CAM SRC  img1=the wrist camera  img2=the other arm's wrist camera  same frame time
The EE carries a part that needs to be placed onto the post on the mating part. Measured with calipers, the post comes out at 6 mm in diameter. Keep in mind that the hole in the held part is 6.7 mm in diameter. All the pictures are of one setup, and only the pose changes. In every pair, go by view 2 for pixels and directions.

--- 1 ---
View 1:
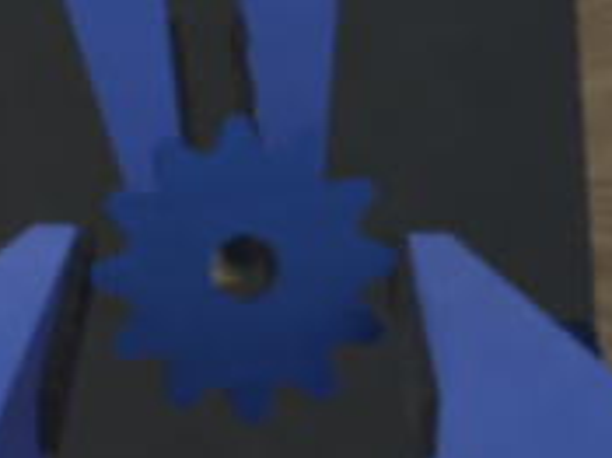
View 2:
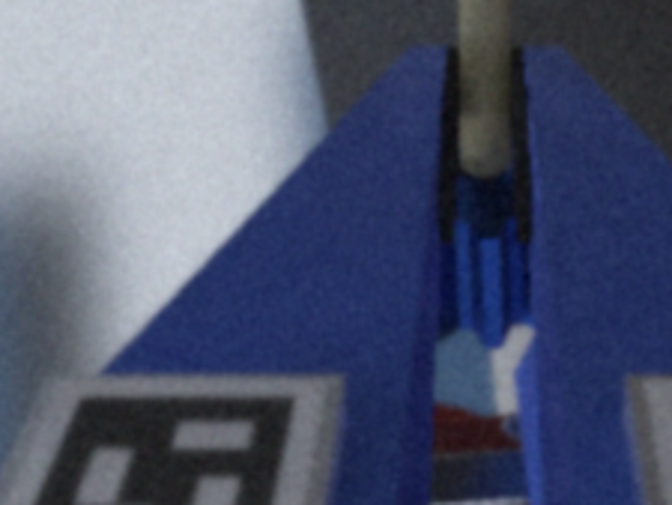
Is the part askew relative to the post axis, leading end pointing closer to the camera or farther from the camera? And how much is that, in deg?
0 deg

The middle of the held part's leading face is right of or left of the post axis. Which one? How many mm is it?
0.5 mm left

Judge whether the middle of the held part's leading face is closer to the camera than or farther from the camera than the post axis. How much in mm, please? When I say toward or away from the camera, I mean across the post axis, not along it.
2.1 mm farther

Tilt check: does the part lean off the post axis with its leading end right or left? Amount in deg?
2 deg left

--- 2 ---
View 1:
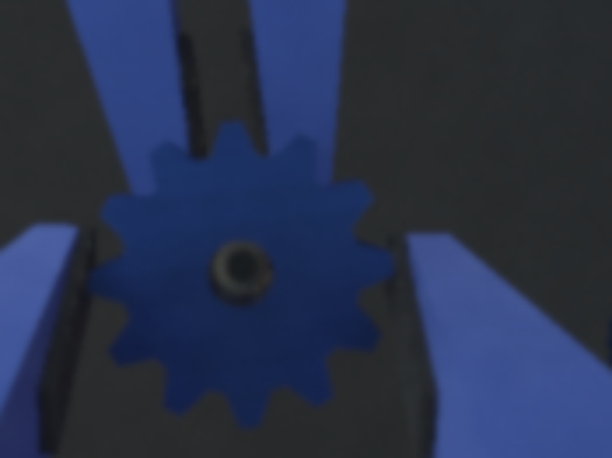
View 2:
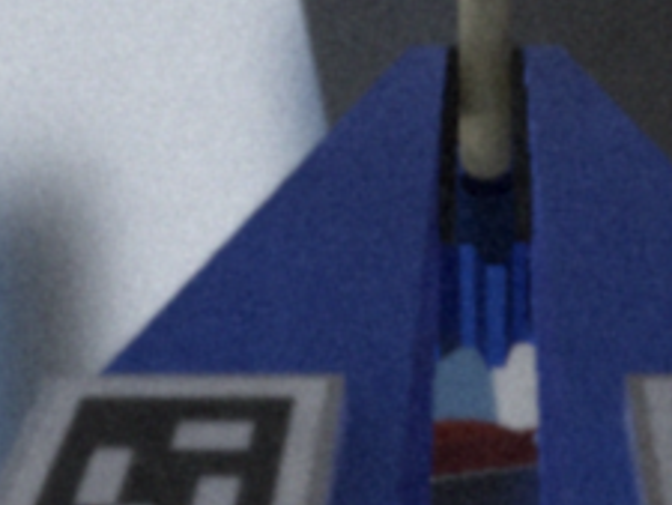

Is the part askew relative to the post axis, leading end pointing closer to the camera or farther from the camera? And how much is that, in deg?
4 deg closer

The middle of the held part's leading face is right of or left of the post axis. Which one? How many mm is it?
0.2 mm right

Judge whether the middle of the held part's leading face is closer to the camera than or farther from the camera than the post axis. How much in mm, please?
0.3 mm closer

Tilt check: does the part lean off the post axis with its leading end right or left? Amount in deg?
1 deg left

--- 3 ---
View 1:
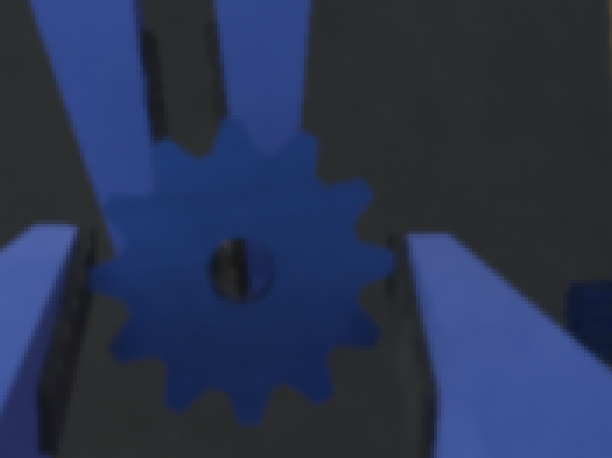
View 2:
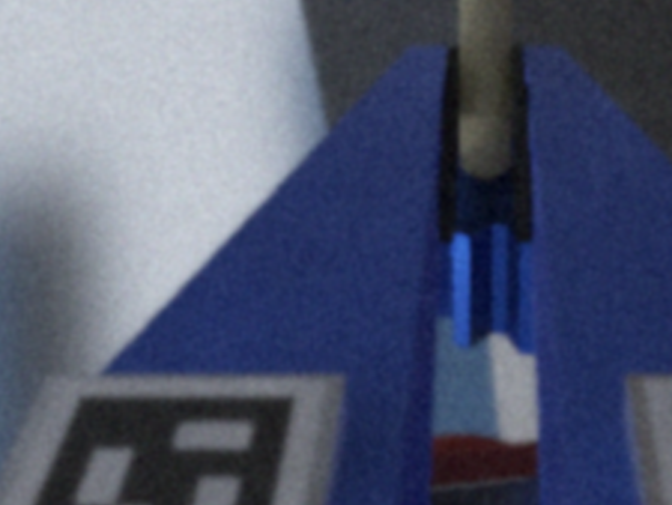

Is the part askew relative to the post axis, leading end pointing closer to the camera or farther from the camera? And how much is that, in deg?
0 deg

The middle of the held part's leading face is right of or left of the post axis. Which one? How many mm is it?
3.9 mm right

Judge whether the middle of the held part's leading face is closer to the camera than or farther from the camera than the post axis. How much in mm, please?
0.6 mm farther

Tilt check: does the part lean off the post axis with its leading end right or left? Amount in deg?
0 deg

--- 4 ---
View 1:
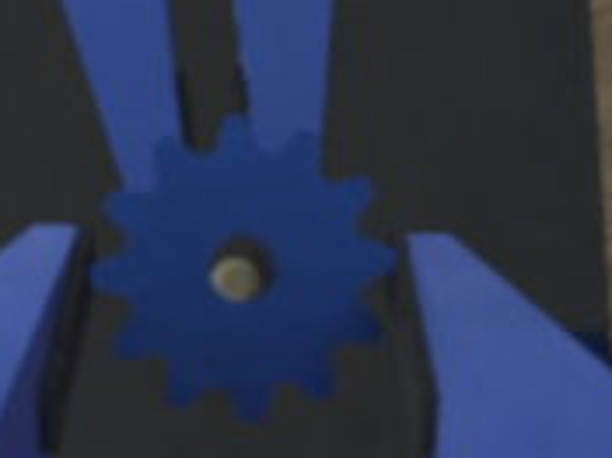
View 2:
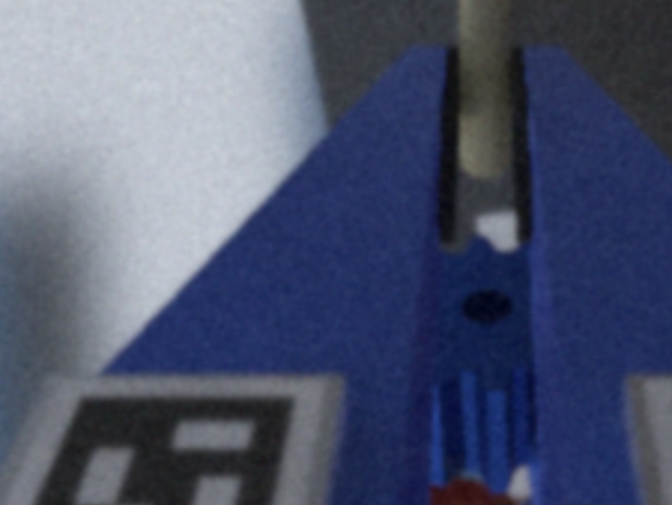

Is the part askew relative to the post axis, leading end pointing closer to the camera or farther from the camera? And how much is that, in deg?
0 deg

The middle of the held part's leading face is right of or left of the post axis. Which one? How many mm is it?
0.2 mm right

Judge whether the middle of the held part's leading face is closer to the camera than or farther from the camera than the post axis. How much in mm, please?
1.3 mm closer

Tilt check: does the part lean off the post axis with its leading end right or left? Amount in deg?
2 deg left

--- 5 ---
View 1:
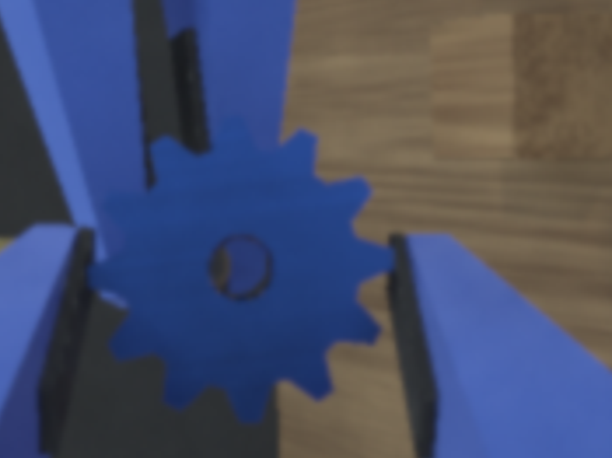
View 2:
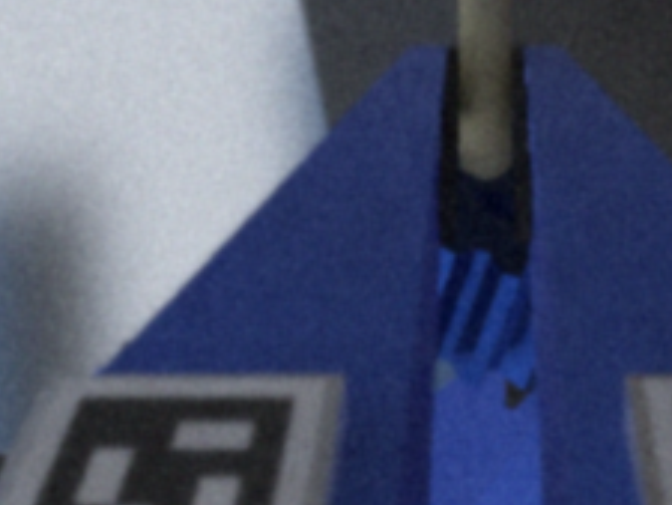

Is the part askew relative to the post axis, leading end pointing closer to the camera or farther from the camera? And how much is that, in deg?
4 deg farther

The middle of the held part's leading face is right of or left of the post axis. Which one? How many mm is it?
1.9 mm right

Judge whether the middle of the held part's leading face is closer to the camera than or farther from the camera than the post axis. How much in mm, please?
0.6 mm farther

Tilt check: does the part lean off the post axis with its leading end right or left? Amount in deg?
18 deg right
